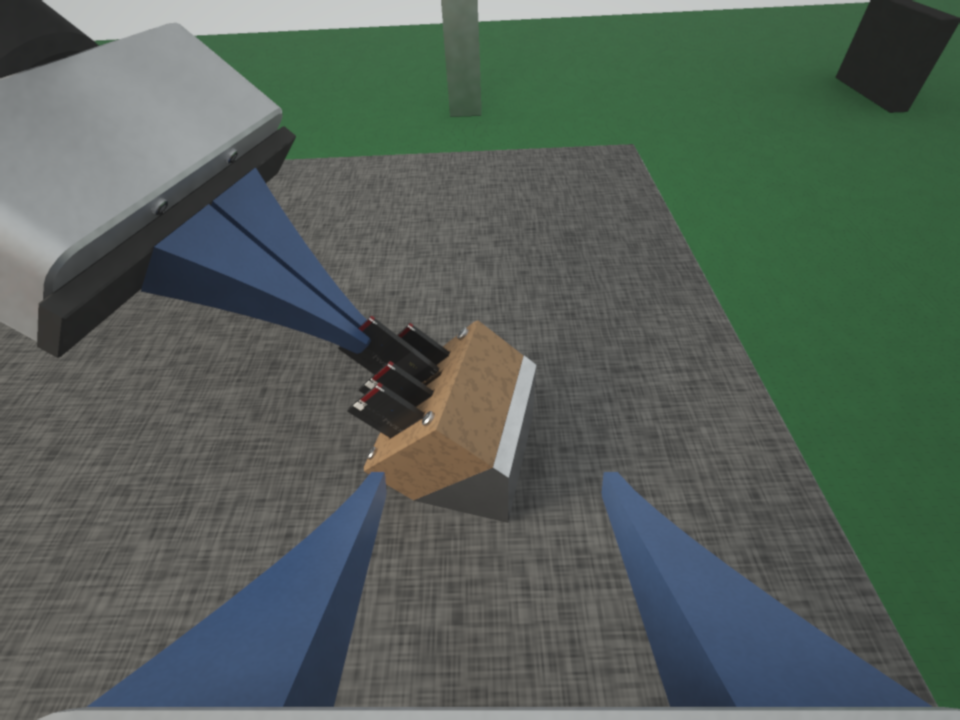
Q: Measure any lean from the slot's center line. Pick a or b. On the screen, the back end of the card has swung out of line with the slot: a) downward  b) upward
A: b

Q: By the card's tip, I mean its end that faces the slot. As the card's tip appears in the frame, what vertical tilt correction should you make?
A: Tip tilted up

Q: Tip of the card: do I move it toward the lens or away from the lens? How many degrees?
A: Toward the lens, 2°

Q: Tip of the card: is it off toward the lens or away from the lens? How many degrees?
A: Away from the lens, 2°

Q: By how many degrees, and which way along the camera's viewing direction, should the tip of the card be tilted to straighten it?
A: 2° toward the camera
